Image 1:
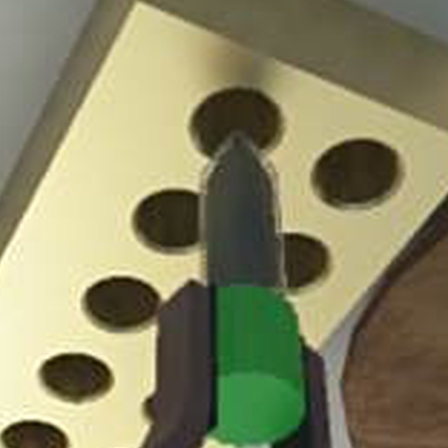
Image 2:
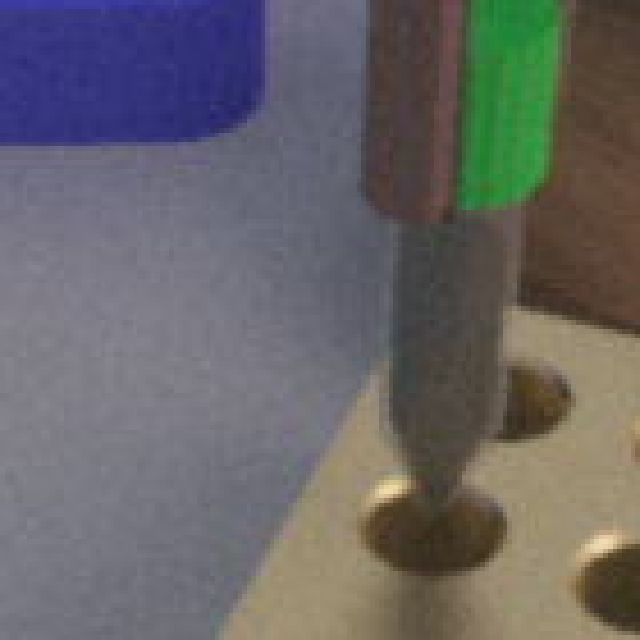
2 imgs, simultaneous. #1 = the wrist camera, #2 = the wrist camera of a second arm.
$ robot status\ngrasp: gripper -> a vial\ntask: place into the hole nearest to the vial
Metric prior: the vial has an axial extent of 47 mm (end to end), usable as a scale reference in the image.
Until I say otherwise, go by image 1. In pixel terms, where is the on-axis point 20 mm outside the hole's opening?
(240, 227)
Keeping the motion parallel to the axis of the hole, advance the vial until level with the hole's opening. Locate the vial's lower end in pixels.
(237, 127)
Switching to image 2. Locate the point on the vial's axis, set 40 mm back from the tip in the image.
(465, 95)
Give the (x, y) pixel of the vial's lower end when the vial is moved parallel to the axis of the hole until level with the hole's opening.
(431, 525)
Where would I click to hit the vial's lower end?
(433, 504)
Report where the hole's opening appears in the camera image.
(431, 525)
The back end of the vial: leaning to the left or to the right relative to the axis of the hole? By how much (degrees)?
0°
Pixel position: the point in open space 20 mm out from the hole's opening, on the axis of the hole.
(446, 336)
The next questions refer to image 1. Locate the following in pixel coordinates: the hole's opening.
(237, 127)
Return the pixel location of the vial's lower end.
(237, 138)
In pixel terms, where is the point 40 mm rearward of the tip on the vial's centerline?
(244, 360)
